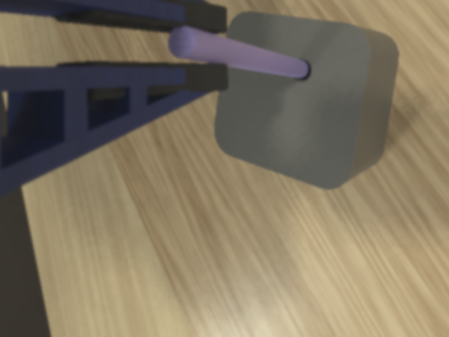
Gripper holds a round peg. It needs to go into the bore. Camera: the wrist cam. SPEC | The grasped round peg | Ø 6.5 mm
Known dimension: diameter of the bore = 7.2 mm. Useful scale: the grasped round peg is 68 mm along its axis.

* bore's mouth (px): [301, 70]
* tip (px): [299, 69]
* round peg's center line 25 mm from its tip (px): [271, 62]
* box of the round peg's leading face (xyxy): [291, 60, 308, 77]
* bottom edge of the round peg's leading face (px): [299, 77]
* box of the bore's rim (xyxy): [293, 60, 310, 80]
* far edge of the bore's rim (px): [293, 70]
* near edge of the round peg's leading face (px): [308, 69]
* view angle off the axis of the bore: 30°
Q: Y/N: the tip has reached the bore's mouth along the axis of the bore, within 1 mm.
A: yes
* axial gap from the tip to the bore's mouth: 0.8 mm
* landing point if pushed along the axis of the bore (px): [300, 69]
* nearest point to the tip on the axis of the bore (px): [300, 70]
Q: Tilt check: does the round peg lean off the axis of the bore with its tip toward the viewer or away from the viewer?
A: away
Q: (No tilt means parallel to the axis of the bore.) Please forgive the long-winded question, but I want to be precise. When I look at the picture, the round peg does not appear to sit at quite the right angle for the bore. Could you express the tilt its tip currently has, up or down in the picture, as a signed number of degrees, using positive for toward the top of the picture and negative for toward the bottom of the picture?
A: -4°
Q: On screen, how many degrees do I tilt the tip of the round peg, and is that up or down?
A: 4°, up
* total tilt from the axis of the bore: 11°
